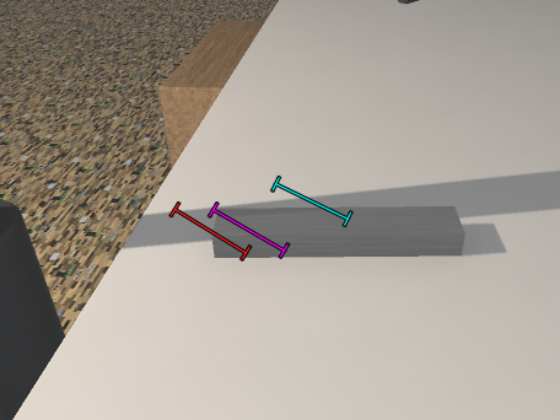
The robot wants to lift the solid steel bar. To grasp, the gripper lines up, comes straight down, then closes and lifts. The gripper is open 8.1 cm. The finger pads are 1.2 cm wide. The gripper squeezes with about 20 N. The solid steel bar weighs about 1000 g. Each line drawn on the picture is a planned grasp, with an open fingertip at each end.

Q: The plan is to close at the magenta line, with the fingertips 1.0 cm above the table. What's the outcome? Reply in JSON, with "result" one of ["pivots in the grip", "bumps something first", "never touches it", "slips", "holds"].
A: {"result": "pivots in the grip"}
